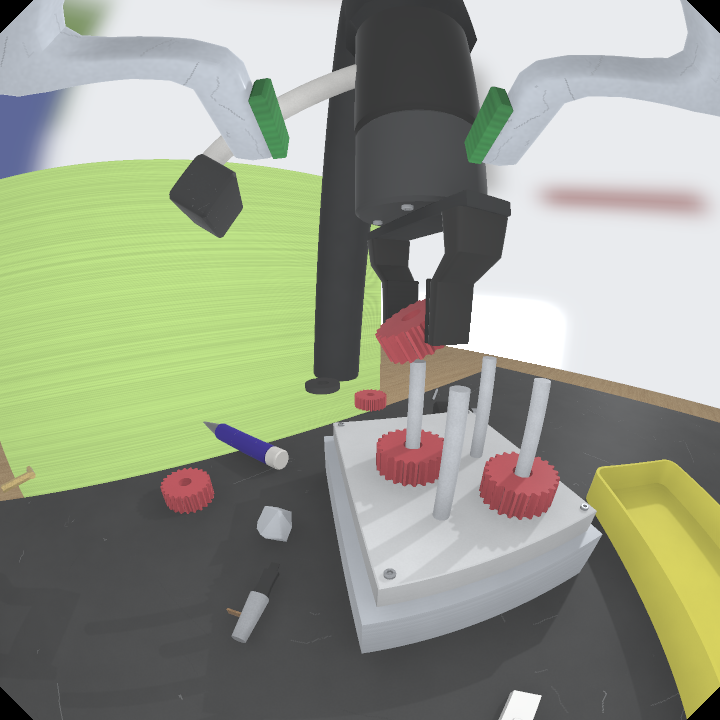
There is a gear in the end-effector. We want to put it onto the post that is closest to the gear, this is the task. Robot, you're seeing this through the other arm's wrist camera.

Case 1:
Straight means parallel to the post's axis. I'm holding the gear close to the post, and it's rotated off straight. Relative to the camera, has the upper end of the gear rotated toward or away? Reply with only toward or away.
toward
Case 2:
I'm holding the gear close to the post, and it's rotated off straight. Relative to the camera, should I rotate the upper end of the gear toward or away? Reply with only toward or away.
away
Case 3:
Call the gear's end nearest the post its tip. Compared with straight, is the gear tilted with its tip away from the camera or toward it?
It's tilted with its tip away from the camera.
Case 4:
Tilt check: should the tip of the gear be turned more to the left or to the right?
left
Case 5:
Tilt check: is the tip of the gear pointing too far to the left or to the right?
right
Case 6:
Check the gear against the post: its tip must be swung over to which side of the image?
Left
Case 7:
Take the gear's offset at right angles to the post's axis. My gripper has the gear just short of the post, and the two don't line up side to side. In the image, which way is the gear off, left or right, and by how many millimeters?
Right, 2.6 mm
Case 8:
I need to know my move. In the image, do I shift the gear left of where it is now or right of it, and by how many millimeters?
Left of it, 2.6 mm
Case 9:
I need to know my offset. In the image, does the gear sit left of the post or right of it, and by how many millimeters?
Right of it, 2.6 mm
